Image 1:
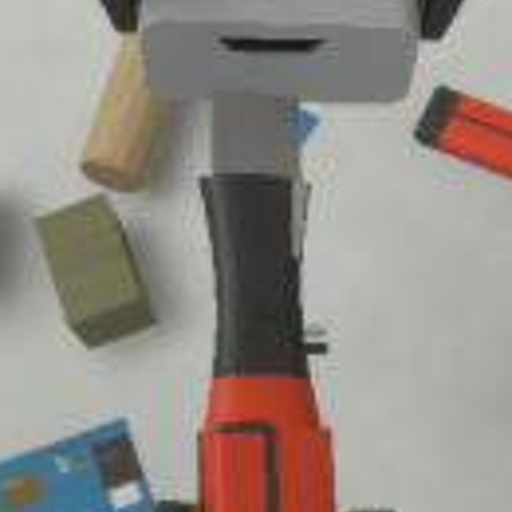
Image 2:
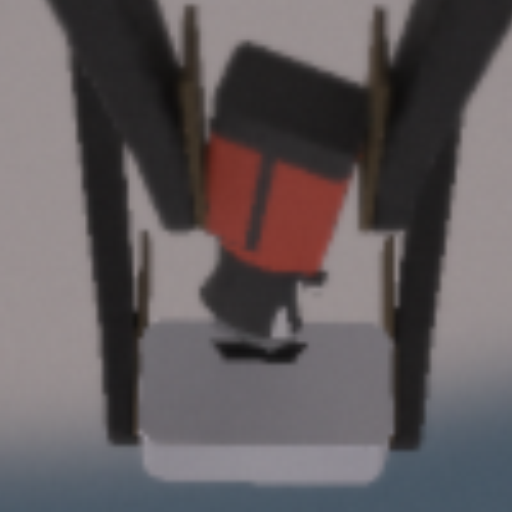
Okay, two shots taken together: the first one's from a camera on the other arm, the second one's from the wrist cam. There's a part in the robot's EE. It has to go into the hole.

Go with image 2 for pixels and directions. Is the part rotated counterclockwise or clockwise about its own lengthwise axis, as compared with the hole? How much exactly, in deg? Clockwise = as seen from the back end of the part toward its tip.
Clockwise, 20°
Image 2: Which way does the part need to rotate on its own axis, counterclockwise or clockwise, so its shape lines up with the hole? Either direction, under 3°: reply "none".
Counterclockwise
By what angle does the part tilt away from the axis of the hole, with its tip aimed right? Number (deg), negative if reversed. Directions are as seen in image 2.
-4
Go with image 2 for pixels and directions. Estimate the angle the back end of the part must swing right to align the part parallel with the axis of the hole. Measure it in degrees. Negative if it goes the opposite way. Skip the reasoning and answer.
-4
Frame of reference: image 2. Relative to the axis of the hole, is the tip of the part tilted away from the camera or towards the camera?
Away
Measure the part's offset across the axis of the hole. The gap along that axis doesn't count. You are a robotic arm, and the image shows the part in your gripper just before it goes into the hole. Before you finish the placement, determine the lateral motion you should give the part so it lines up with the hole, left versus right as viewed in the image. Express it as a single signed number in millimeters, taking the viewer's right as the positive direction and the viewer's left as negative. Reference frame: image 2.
+2.3 mm
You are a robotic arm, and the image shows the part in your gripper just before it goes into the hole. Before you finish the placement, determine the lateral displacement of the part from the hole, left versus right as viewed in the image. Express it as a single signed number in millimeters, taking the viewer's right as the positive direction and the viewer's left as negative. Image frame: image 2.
-2.3 mm
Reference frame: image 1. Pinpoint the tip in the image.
[252, 95]
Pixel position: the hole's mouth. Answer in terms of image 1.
[270, 45]
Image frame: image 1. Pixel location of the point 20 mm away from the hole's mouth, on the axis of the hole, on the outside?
[267, 177]
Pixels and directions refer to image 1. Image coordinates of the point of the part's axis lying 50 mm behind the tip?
[265, 475]
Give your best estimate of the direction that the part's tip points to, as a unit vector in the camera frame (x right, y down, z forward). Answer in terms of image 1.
[-0.04, -0.89, 0.46]
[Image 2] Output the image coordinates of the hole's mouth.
[259, 351]
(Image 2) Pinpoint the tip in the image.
[244, 333]
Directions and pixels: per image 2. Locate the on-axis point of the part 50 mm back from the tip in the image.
[272, 207]
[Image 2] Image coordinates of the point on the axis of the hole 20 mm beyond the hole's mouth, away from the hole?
[261, 292]
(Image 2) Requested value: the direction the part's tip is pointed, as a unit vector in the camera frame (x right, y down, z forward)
[-0.07, 0.41, 0.91]
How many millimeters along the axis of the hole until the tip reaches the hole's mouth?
7.6 mm
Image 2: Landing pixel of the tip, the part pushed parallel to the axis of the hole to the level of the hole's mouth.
[244, 354]
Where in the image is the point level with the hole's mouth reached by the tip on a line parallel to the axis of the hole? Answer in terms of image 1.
[253, 47]
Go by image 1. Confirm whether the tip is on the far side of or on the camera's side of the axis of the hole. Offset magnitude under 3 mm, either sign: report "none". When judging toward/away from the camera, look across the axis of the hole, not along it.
none
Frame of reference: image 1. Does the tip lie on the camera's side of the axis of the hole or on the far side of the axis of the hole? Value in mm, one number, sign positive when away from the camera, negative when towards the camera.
0.6
